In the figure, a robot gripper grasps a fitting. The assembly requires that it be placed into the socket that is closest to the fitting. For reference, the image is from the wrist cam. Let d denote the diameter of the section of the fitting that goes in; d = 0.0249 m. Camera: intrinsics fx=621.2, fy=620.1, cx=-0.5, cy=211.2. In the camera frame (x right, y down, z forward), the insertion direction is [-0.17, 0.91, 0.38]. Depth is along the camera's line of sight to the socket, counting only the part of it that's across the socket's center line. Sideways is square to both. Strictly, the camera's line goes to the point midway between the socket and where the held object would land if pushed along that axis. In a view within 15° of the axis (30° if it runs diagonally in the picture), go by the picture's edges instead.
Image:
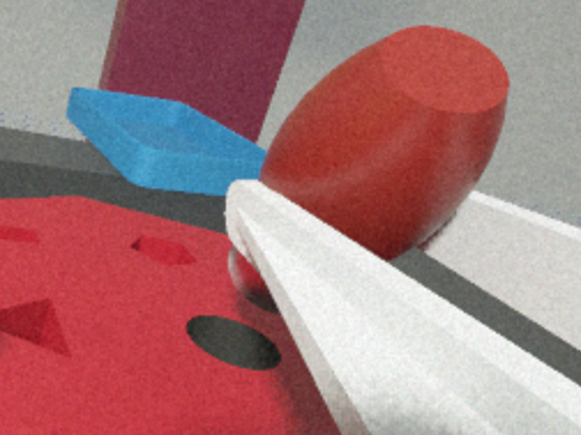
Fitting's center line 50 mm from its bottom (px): [372, 154]

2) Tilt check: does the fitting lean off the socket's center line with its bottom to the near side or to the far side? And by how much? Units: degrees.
Far side, 37 deg

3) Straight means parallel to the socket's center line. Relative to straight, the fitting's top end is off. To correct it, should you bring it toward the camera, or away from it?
away

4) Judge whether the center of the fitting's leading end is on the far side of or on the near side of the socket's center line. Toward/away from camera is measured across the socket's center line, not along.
Near side

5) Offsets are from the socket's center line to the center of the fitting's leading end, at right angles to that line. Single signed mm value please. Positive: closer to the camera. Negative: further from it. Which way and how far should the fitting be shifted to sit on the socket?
-4.1

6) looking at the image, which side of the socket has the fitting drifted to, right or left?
right

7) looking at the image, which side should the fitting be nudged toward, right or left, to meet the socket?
left
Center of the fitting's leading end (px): [277, 271]
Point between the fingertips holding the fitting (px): [318, 201]
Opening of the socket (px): [232, 340]
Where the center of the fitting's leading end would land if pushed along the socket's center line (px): [245, 353]
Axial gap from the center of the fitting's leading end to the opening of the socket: 25.4 mm
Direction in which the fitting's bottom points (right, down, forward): [0.03, 0.52, 0.86]
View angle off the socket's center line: 62 deg
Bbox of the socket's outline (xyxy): [185, 314, 280, 370]
